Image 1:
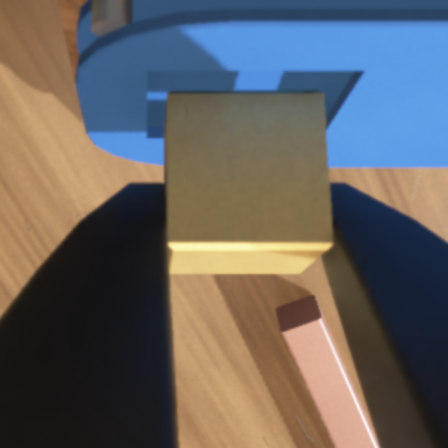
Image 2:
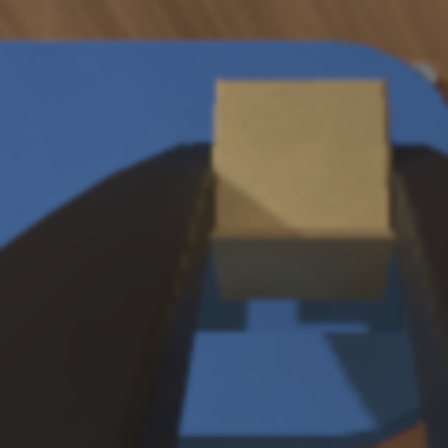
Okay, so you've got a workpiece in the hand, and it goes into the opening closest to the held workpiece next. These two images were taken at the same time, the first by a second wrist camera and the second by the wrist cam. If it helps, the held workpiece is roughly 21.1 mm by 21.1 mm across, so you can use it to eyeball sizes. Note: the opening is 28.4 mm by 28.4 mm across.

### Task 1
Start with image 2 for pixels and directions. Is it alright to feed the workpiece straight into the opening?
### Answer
Yes. It's lined up and straight, so slide it straight in.
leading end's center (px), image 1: [236, 114]
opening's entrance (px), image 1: [243, 108]
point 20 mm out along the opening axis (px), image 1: [248, 242]
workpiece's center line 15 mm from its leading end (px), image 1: [240, 215]
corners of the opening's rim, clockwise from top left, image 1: [147, 70], [365, 70], [321, 138], [146, 138]
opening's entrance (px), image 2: [294, 232]
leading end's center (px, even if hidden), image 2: [302, 229]
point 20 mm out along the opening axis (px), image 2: [293, 163]
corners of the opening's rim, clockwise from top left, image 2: [195, 140], [395, 140], [403, 332], [184, 332]
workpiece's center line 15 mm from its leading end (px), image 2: [302, 178]
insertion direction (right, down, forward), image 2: [0.00, 0.49, 0.87]
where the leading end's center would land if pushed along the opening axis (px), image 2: [302, 232]
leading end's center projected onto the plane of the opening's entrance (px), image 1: [236, 108]

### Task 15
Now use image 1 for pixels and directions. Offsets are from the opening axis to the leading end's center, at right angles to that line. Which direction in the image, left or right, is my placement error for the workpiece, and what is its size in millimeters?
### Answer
Left, 1.0 mm

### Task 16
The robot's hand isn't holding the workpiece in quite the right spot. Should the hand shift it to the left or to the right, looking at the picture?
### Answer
It should shift it to the right.

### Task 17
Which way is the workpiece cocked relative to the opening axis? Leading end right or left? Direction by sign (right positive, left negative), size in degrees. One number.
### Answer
0
